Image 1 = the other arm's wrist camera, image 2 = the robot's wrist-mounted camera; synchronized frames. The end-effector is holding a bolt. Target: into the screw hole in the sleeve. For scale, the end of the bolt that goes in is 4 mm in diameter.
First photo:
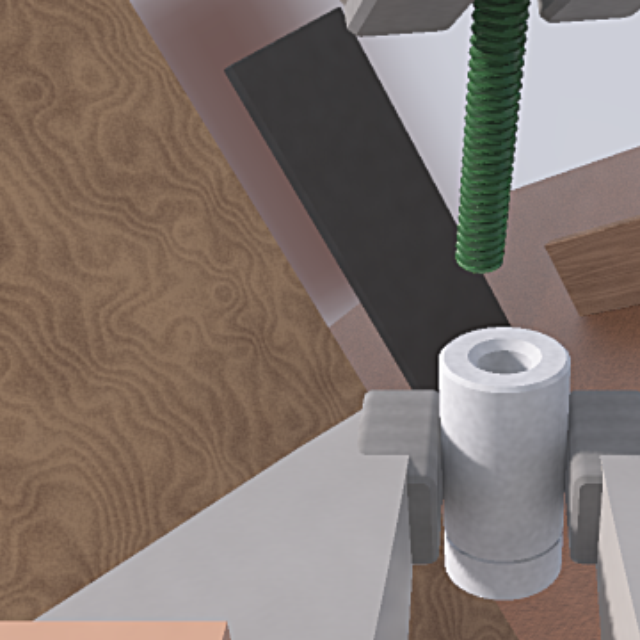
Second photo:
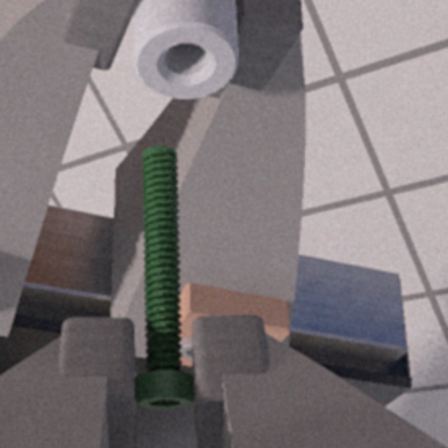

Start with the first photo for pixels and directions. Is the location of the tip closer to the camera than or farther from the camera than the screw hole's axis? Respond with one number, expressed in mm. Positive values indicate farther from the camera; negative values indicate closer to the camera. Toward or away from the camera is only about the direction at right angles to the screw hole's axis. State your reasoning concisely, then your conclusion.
The first photo: tip at (479, 260), screw hole at (504, 355)
The second photo: tip at (159, 153), screw hole at (186, 64)
Let g be the gap along the axis, d the offset away from the first photo's camera, and s the offset to the right in the first photo
s ≈ -2.1 mm
In the first photo it looks 7.7 mm out along the axis: 0.88 g + 0.48 d + 0.01 s = 7.7
In the second photo it looks 9.1 mm out along the axis: 0.72 g - 0.65 d + 0.25 s = 9.1
Solving: g = 10.5 mm, d = -3.2 mm
=> -3.2
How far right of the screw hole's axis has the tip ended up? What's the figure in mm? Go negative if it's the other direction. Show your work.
Tip at (479, 260), screw hole at (504, 355)
Gap along the axis ≈ 10.5 mm
Pushed straight in, it lands at (480, 373)
Its miss has a component of 24.2 px left
Scale that way ≈ 11.42 px/mm
Offset = 24.2 / 11.42 = 2.1 mm
=> -2.1
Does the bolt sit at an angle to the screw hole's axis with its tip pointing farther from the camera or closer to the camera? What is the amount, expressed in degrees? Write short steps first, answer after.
If it were straight, the bolt would be seen about 66° from end-on
It's seen about 55° from end-on
Its back end leans 66 - 55 = 11° closer to the camera, so its tip points farther from the camera
=> farther, 11°
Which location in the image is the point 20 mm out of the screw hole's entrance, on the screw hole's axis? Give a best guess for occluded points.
(506, 129)
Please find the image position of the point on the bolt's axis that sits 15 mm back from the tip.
(494, 84)
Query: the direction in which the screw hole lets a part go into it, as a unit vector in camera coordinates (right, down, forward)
[0.00, 0.82, 0.58]
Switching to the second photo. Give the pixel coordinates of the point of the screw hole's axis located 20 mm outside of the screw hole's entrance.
(190, 211)
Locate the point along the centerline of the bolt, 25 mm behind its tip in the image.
(164, 375)
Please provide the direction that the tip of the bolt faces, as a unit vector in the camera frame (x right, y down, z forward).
[-0.02, -0.97, 0.24]
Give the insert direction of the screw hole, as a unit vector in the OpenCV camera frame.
[-0.01, -0.90, 0.44]
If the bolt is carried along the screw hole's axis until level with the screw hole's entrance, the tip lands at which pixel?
(159, 80)
